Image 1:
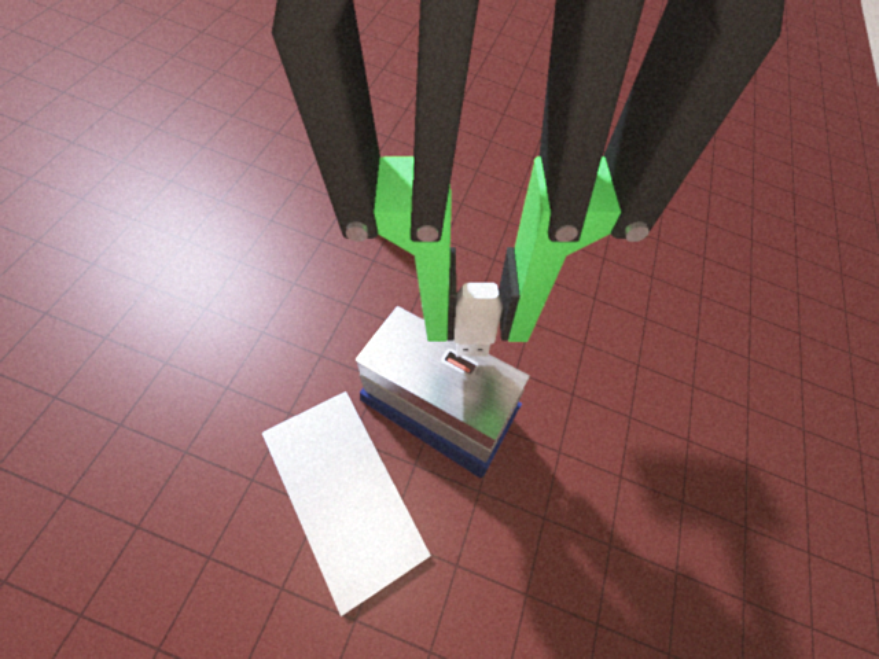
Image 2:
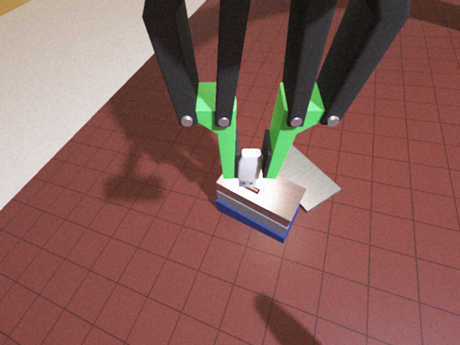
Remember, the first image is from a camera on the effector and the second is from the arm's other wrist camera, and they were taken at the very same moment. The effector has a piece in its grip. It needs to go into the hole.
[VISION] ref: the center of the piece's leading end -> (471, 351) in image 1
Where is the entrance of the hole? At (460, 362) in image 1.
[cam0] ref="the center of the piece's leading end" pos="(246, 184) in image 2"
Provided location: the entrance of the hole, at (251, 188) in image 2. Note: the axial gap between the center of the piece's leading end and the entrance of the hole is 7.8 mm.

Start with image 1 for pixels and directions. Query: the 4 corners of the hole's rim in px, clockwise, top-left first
(449, 350), (477, 365), (470, 375), (443, 359)
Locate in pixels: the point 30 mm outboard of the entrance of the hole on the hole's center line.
(465, 323)
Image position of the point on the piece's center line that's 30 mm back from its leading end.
(477, 307)
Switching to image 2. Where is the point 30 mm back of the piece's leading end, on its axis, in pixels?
(250, 161)
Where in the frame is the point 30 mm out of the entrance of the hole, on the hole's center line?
(254, 166)
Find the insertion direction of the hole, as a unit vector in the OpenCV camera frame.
[0.02, 0.52, 0.85]
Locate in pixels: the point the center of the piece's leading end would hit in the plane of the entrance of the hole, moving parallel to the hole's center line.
(246, 189)
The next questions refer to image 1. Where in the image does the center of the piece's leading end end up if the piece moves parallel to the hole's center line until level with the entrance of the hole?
(470, 360)
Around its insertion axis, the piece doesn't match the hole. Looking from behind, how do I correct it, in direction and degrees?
Clockwise by 31°
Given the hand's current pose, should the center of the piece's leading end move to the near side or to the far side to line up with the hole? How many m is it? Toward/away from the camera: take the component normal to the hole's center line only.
Near side, 0.0015 m
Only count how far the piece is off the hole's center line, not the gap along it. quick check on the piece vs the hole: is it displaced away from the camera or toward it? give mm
away from the camera, 1.5 mm
